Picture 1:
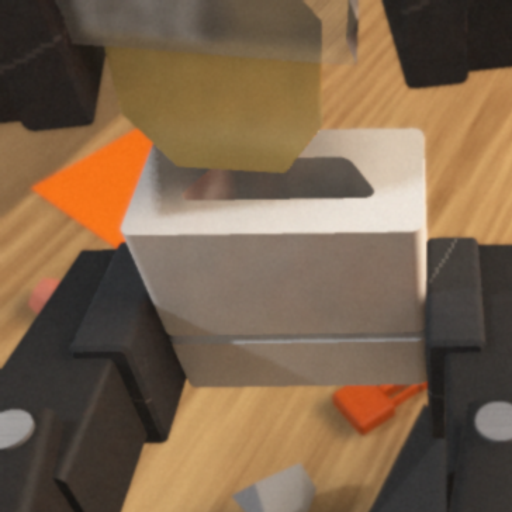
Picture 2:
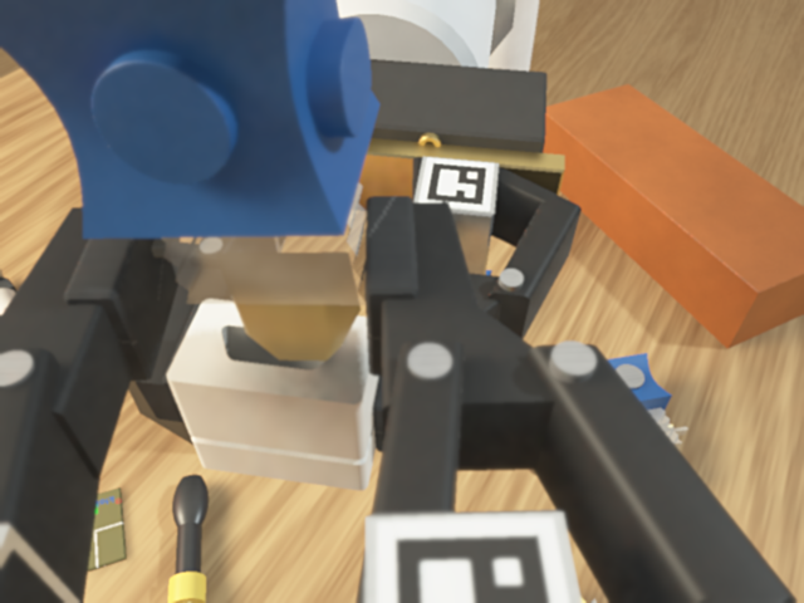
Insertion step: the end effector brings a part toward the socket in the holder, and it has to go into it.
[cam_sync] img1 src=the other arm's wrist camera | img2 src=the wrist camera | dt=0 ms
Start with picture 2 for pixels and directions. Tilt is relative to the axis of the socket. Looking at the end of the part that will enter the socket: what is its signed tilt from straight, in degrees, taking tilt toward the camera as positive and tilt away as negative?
3°
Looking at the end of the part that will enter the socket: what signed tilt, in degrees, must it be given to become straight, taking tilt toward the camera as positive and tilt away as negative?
-3°
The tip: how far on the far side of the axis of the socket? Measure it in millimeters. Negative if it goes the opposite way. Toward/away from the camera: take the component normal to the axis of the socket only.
-3
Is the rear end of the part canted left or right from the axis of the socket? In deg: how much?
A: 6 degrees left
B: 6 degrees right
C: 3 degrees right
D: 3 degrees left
A
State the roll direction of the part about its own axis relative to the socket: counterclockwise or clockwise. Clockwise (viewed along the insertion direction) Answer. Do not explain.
counterclockwise
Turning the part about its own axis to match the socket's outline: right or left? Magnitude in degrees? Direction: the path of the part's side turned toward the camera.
2 degrees left
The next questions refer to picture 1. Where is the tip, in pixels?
(233, 159)
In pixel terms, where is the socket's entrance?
(281, 177)
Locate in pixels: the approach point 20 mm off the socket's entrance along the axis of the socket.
(243, 1)
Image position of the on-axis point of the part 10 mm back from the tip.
(223, 78)
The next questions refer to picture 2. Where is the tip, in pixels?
(304, 351)
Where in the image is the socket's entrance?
(277, 348)
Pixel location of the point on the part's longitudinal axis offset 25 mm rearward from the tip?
(265, 229)
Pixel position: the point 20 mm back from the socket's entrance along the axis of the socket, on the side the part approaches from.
(259, 257)
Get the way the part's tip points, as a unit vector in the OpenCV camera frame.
[0.11, 0.71, 0.69]
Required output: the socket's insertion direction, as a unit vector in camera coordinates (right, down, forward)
[0.00, 0.70, 0.71]
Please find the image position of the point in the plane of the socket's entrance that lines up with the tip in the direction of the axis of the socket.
(305, 358)
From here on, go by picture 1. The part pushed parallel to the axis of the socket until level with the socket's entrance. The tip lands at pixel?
(236, 171)
